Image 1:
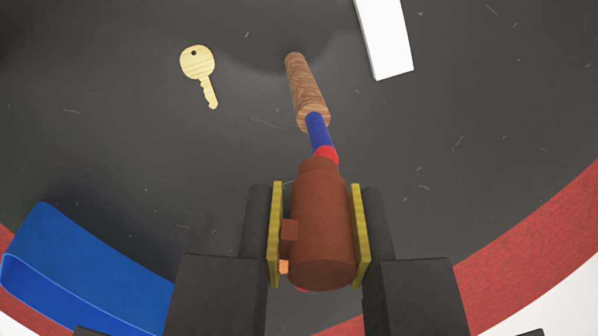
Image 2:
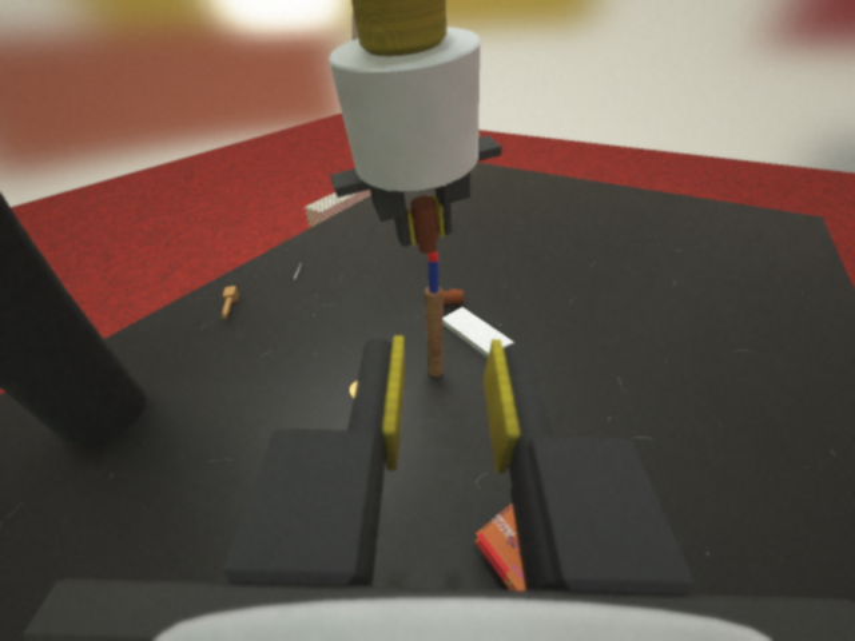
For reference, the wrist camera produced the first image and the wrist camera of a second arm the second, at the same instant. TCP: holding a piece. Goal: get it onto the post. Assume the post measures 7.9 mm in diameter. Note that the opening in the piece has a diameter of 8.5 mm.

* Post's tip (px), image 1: (327, 161)
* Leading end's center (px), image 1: (318, 170)
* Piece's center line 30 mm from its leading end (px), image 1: (321, 250)
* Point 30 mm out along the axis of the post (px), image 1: (346, 225)
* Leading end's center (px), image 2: (427, 248)
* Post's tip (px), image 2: (433, 254)
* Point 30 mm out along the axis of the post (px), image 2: (432, 216)
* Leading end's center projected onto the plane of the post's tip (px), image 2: (428, 255)
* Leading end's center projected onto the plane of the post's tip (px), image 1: (315, 161)
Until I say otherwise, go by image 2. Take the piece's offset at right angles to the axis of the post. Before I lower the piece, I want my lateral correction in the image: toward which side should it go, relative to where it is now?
The right.
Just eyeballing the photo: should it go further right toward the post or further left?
It should go further right.
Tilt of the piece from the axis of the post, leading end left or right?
Right
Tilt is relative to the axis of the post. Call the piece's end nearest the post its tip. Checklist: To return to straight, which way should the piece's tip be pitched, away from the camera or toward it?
The tip should be pitched 9° toward the camera.
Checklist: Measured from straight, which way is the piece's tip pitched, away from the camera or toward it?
The tip is pitched 9° away from the camera.
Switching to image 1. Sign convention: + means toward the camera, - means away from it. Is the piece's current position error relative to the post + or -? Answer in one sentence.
The error is +.
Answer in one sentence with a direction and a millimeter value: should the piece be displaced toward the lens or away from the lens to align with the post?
It should be displaced 1.4 mm away from the lens.
